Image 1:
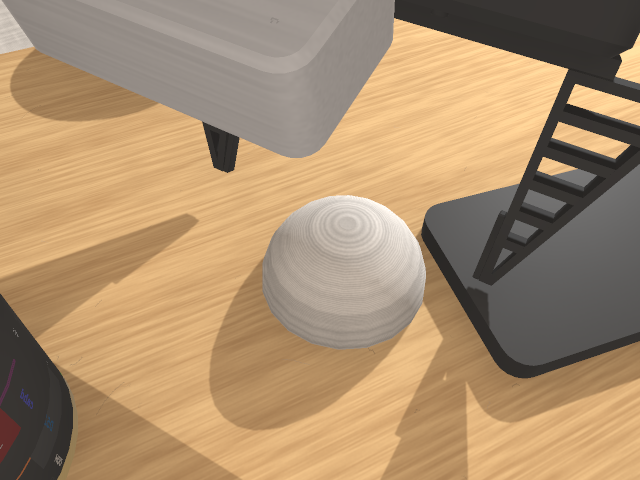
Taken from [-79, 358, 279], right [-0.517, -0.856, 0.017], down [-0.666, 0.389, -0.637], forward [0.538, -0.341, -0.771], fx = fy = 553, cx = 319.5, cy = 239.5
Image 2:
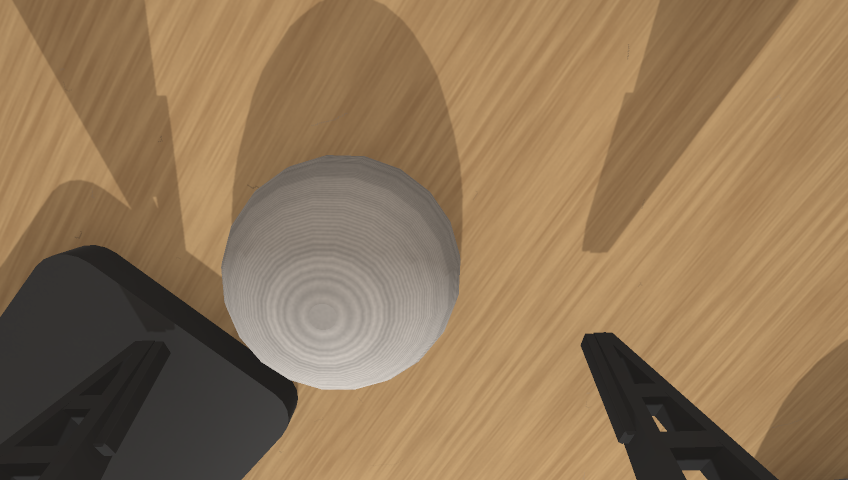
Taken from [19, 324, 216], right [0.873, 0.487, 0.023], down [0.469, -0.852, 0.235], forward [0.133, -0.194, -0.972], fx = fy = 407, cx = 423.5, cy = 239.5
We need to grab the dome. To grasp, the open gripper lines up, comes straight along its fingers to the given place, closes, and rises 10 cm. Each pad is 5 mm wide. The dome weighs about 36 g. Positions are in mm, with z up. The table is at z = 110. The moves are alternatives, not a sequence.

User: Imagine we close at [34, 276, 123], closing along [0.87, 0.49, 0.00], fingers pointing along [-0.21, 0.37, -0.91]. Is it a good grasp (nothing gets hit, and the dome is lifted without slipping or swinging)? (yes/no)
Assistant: no

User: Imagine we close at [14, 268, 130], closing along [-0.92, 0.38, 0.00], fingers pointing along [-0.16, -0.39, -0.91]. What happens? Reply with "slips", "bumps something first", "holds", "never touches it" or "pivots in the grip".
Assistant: slips
